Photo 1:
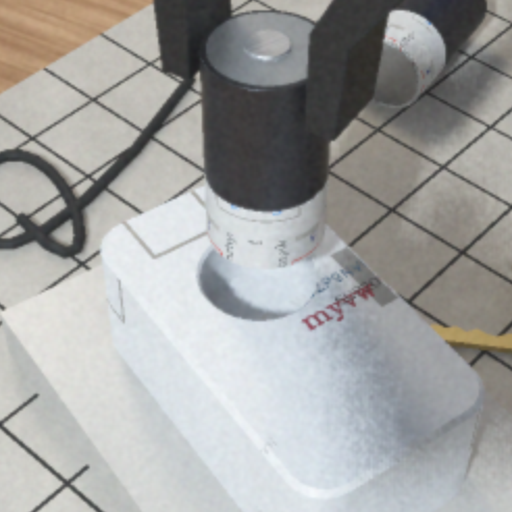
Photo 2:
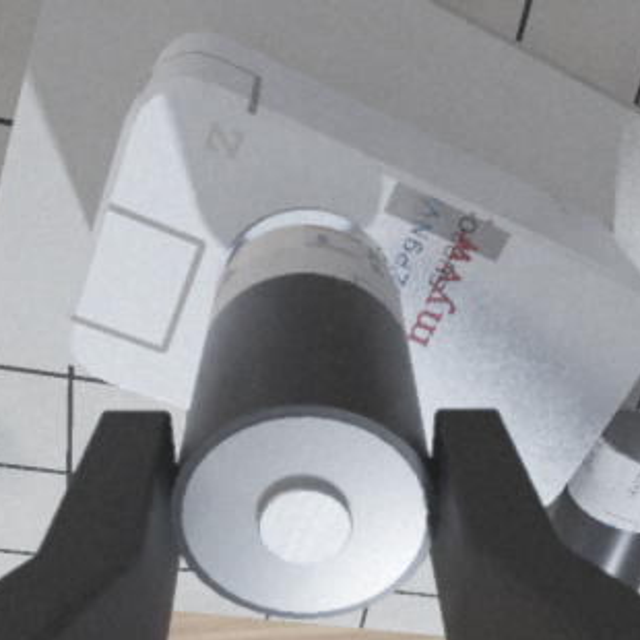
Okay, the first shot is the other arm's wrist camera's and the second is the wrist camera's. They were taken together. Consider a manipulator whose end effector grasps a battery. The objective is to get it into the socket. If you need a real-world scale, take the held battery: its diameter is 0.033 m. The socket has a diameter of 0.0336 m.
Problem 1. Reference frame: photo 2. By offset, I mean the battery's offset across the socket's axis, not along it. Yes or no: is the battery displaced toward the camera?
Yes
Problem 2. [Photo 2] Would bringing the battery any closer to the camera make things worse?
Yes
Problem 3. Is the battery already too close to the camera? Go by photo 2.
Yes
